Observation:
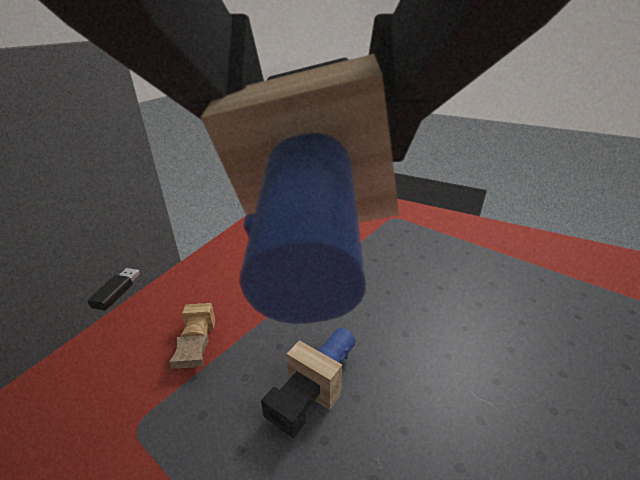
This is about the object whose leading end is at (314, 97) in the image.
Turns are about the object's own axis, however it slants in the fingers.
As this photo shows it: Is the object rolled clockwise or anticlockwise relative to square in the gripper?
anticlockwise
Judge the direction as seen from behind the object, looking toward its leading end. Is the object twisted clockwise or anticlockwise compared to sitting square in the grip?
anticlockwise
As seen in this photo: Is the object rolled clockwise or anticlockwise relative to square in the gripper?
anticlockwise
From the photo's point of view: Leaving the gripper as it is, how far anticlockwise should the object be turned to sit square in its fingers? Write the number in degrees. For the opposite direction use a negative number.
-13
